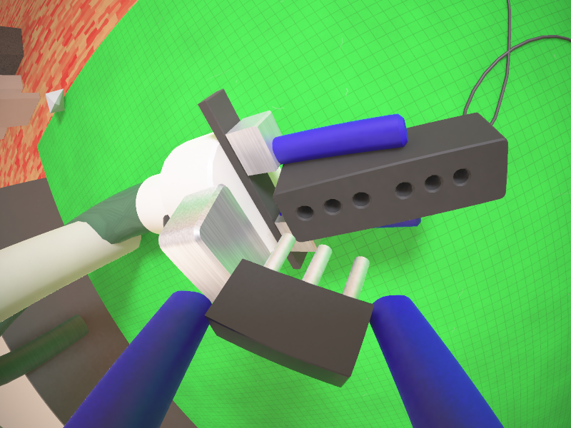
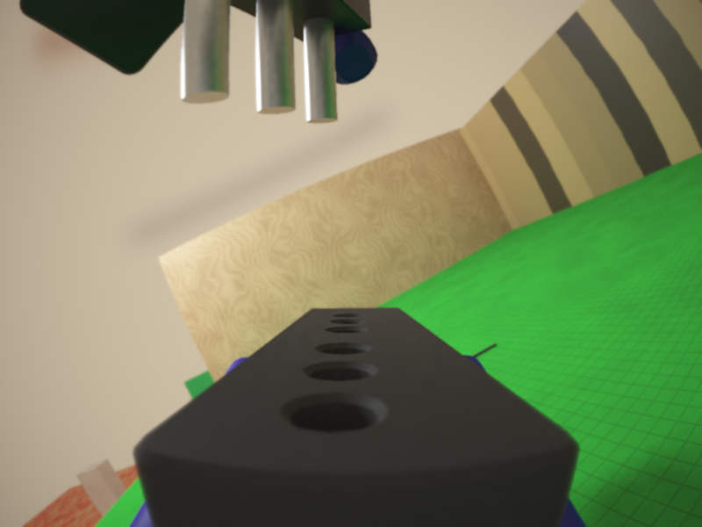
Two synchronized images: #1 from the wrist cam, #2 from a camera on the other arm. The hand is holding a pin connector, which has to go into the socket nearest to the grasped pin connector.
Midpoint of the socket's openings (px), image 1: (332, 207)
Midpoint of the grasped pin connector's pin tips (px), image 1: (324, 249)
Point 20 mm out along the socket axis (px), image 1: (331, 242)
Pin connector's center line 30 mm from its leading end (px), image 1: (284, 335)
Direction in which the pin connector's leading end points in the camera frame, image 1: [0.41, -0.65, 0.64]
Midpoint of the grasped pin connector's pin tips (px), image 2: (276, 110)
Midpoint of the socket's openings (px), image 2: (340, 369)
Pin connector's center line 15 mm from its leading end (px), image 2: (274, 4)
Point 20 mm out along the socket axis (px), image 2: (338, 190)
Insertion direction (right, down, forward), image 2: [0.01, 1.00, -0.03]
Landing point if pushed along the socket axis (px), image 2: (274, 367)
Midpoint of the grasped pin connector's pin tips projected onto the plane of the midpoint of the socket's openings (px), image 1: (328, 191)

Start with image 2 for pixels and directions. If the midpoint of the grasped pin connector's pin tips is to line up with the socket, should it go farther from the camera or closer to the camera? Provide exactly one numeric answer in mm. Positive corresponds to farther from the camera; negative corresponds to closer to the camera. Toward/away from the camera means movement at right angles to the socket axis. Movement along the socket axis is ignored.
-1.8

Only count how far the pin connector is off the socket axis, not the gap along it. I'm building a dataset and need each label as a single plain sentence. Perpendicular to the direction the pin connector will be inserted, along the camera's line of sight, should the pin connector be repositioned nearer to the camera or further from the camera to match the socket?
It should be repositioned nearer to the camera.

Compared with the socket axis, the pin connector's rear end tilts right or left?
Left

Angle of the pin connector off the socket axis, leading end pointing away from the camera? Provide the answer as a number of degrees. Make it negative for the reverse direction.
16

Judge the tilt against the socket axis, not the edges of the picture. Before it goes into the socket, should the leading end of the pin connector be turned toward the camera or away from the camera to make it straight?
toward

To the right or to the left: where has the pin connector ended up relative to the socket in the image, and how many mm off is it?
To the left, 7.4 mm

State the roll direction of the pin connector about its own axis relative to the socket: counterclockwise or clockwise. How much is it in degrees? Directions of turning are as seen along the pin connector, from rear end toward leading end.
Clockwise, 23 degrees

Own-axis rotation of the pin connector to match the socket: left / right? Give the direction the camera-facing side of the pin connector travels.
Right

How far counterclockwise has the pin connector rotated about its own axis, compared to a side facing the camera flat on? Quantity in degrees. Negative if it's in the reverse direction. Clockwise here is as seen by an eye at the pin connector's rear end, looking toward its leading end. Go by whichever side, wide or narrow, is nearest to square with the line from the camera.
-35

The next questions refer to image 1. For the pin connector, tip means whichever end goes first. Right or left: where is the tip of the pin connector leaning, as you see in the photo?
right

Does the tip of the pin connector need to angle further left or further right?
Further left
